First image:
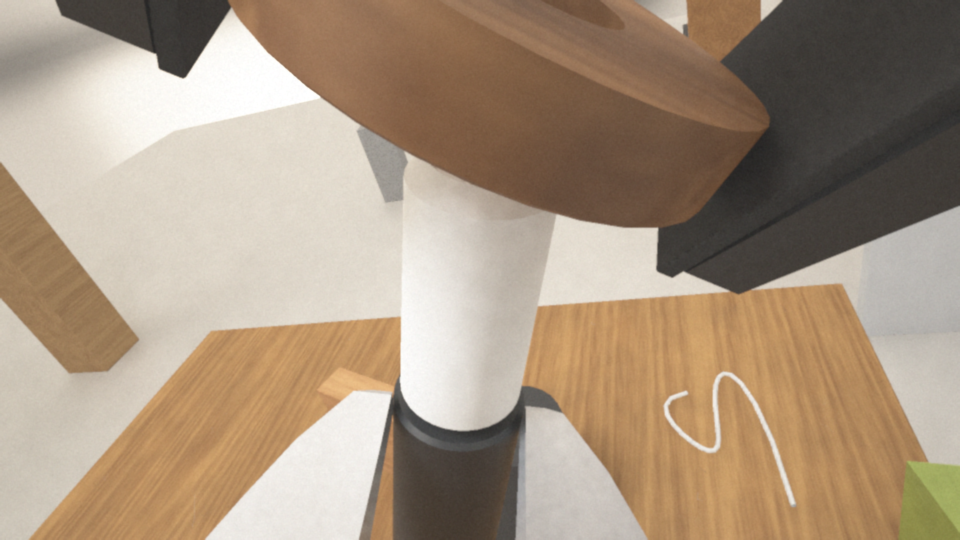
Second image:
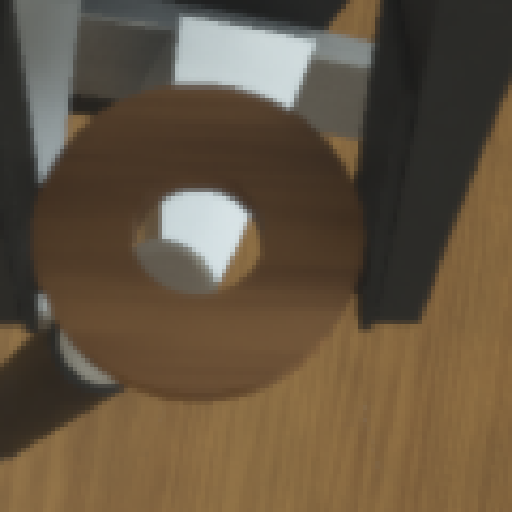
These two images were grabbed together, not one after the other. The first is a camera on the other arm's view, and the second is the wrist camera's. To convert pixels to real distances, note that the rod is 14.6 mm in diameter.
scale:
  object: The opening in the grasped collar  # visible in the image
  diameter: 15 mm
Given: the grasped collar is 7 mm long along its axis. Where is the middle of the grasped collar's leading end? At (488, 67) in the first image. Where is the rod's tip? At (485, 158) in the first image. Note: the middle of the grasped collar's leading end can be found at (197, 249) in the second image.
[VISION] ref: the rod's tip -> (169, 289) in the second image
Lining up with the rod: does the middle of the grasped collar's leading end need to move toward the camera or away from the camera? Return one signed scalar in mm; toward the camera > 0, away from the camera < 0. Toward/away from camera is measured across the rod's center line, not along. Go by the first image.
-3

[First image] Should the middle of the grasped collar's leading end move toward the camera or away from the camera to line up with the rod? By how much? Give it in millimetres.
Away, 3 mm

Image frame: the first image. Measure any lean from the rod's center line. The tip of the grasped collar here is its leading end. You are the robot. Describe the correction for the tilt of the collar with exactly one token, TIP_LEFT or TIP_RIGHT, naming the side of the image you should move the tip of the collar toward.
TIP_RIGHT

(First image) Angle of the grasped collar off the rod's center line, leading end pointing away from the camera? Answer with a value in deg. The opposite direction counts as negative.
0.2
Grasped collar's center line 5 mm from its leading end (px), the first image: (517, 3)
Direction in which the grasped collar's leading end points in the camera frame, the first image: [-0.42, 0.71, 0.57]
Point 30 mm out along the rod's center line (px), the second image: (259, 224)
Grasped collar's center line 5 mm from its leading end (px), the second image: (197, 237)
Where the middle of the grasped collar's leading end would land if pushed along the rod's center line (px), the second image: (174, 267)
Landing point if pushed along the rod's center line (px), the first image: (477, 172)
